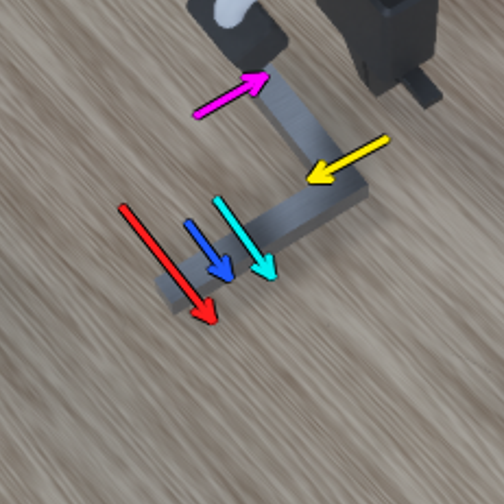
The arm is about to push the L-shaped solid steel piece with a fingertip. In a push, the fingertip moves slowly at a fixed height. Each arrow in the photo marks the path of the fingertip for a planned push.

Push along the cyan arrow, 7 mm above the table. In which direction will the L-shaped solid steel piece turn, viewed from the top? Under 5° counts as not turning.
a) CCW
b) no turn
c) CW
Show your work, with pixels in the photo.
The push goes from (217, 199) to (271, 276).
In the photo, it goes mostly down.
The center of mass is at (276, 194).
The push's line passes left of the center of mass.
Pushing down, left of the center of mass, turns it counterclockwise.
Answer: a
